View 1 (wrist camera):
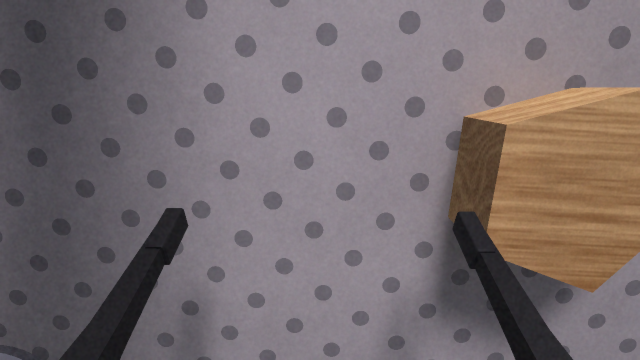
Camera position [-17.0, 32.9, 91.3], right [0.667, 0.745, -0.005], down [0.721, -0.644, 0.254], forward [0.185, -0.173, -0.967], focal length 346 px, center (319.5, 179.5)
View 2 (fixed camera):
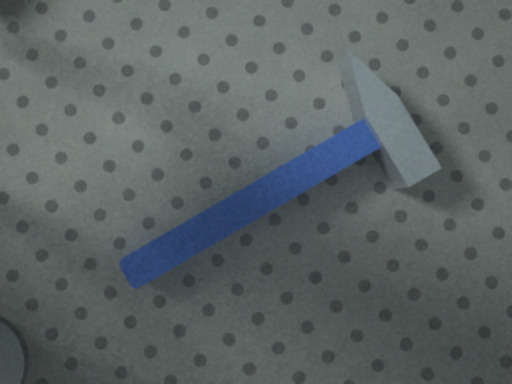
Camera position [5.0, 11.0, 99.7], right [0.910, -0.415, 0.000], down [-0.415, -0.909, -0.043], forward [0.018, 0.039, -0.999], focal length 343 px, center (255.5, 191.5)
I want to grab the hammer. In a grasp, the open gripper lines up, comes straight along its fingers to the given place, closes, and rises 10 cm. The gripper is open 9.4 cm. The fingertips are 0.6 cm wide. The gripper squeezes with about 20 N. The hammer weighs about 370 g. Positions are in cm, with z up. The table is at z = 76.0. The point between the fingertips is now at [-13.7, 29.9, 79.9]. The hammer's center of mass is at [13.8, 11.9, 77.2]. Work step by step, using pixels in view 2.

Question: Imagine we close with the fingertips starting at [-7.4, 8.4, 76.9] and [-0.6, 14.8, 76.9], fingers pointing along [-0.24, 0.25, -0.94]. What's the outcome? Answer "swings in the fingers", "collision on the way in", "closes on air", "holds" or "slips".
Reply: Open fingertips: [100, 322] and [155, 189]
Their height above the table: 0.9 cm
Way in: clear.
The fingers overlap it by 1.0 cm from their tips.
They meet a corner or a slope.
That's too steep for friction to hold.
Answer: slips
